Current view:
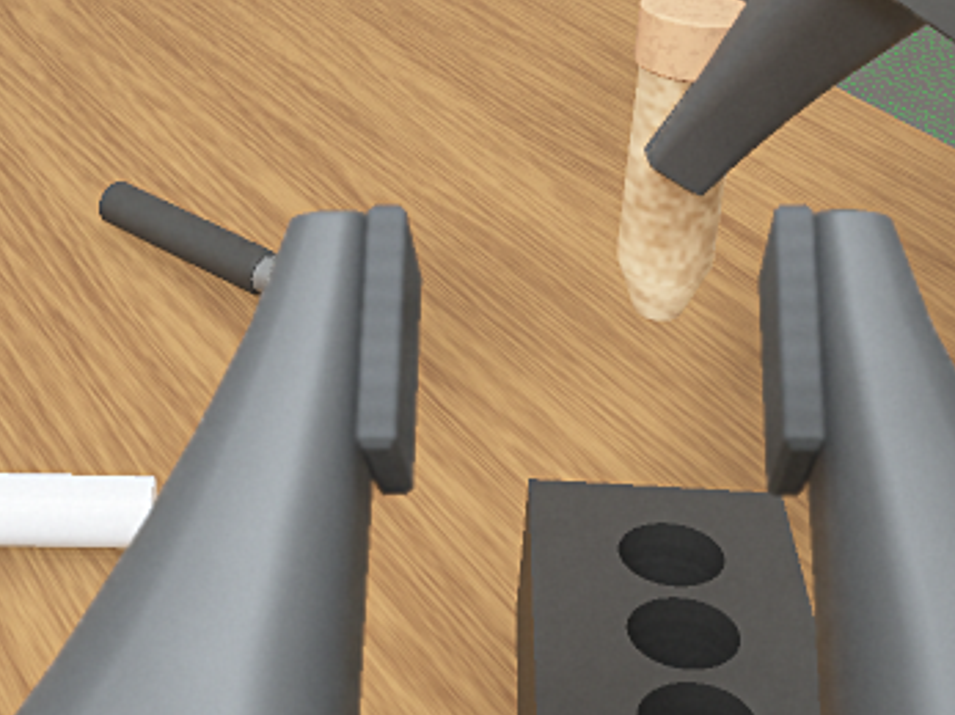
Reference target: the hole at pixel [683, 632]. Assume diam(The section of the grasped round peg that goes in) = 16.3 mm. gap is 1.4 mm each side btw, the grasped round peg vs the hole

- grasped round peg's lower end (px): (657, 308)
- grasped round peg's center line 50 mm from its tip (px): (695, 29)
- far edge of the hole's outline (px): (687, 598)
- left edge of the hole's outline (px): (626, 623)
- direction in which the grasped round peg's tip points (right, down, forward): [-0.09, 0.88, 0.46]
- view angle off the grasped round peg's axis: 62.9°
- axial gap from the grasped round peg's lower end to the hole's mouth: 44.2 mm
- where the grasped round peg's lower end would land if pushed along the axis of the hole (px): (629, 522)
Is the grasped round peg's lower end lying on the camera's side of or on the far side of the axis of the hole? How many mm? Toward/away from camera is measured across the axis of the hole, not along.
far side, 29.9 mm
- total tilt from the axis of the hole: 0.2°
